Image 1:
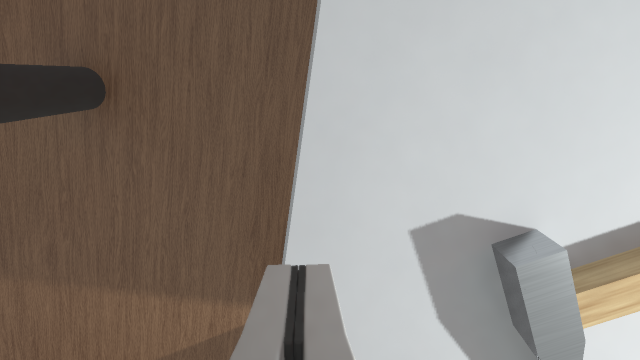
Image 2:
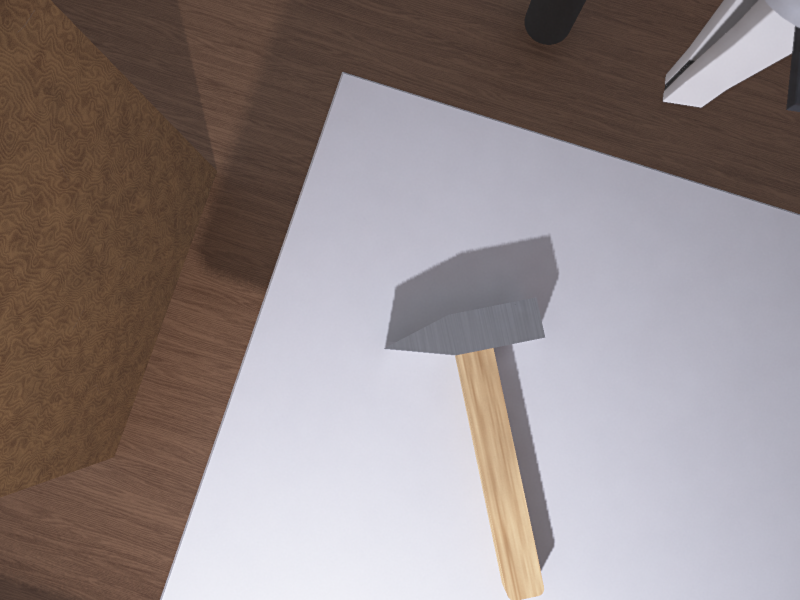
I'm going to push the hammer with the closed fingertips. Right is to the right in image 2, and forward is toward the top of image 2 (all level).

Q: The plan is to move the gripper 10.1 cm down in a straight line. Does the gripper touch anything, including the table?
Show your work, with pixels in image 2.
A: Path of the gripper's tip: [684, 90] to [621, 148]
Height above the table: 13.5 cm to 3.4 cm
Nothing is in the way.
Answer: No.
